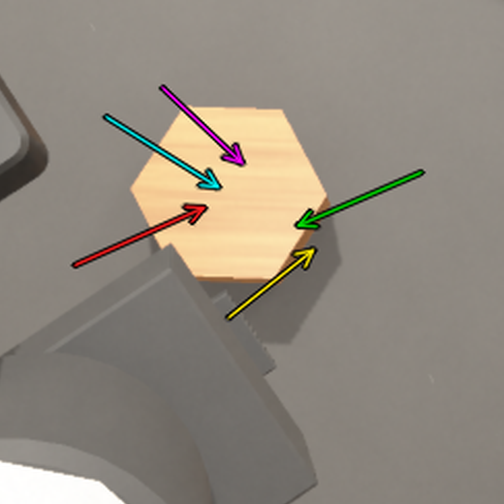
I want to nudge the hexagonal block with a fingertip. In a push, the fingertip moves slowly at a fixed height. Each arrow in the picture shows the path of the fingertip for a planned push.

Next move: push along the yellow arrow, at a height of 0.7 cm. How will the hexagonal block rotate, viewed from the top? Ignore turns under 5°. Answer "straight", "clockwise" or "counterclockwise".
counterclockwise
